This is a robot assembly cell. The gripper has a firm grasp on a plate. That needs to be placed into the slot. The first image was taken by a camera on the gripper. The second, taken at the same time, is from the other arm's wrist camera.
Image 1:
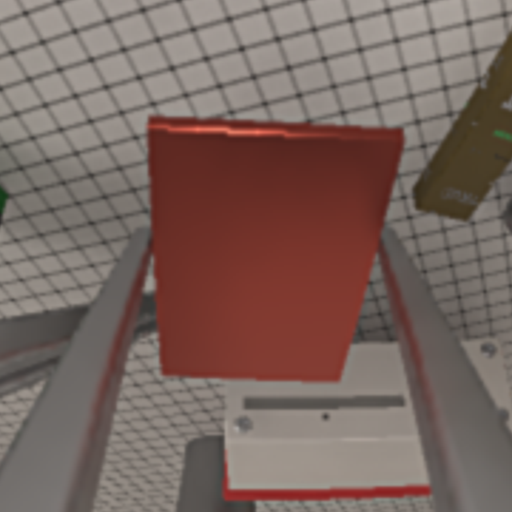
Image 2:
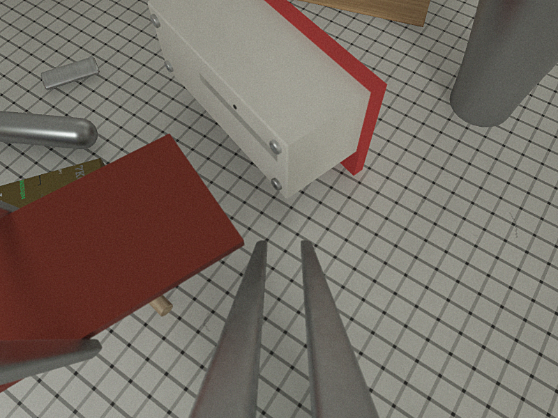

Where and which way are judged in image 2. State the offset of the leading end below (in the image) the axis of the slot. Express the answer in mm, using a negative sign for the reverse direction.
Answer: +15.3
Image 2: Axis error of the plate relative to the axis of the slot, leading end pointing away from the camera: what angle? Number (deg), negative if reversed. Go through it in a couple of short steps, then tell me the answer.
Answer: If it were straight, the plate would be seen about 80° from end-on
It's seen about 81° from end-on
Its tail end leans 81 - 80 = 1° away from the camera, so its leading end points toward the camera
So: -1
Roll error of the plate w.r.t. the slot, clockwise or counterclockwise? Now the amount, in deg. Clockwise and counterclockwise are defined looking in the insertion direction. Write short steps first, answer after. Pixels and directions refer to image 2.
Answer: Across its leading end, its midline runs from [170, 136] to [244, 242]
Matched to the slot, that would run from [170, 136] to [244, 242]
So it's rolled about 0°
So: 0°
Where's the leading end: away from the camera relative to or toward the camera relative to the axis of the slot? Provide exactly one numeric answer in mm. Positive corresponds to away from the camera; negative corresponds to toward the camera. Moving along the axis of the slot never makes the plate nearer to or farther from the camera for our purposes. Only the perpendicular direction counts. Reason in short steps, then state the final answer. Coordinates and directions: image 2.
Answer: Image 2: leading end at [205, 186], slot at [236, 115]
Image 1: leading end at [250, 375], slot at [324, 402]
Let g be the gap along the axis, d the offset away from image 2's camera, and s the offset downward in image 2
s ≈ 15.3 mm
In image 2 it looks 21.1 mm out along the axis: 0.95 g + 0.31 d - 0.01 s = 21.1
In image 1 it looks 5.3 mm out along the axis: 0.49 g + 0.79 d + 0.36 s = 5.3
Solving: g = 28.2 mm, d = -17.7 mm
So: -17.7
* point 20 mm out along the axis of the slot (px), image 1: [328, 369]
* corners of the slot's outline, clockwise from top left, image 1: [243, 397], [404, 394], [405, 406], [243, 409]
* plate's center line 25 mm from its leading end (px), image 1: [256, 325]
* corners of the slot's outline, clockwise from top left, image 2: [199, 72], [277, 155], [277, 162], [201, 80]
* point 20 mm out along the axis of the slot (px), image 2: [192, 141]
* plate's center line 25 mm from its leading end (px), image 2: [137, 223]
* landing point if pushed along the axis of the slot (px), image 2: [272, 143]
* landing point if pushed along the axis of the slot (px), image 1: [252, 421]
